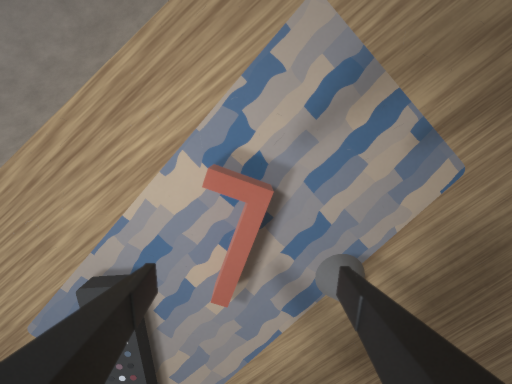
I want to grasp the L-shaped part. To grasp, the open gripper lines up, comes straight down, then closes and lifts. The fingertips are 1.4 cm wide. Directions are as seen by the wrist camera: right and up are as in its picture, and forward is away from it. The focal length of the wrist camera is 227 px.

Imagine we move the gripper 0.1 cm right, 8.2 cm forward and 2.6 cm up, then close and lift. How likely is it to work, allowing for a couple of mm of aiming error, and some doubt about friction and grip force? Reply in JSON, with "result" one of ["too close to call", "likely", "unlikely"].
{"result": "too close to call"}
